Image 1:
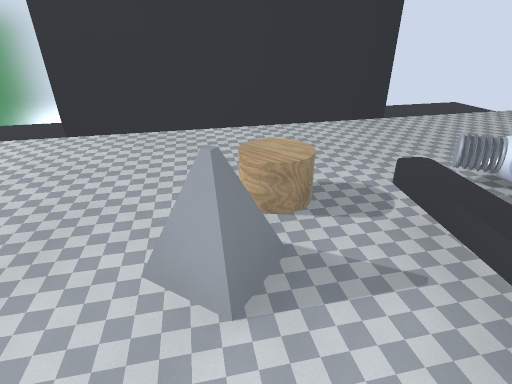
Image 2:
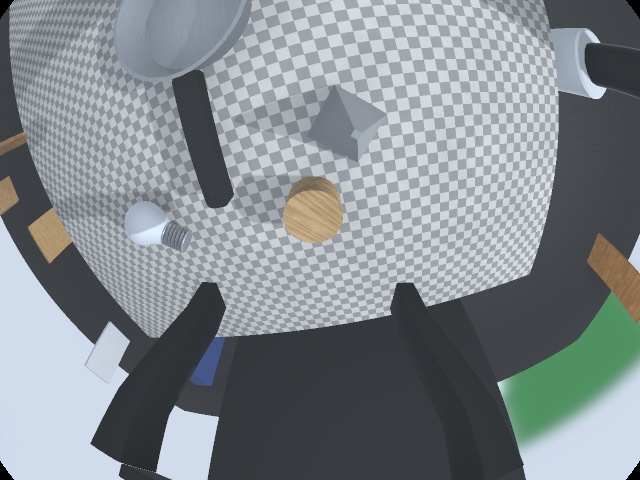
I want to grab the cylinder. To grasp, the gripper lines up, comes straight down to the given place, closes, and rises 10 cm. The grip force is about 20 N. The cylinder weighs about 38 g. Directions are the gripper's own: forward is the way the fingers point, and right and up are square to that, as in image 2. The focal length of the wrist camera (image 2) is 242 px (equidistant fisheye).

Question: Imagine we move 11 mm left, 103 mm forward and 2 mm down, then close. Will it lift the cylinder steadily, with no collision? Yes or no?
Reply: Yes
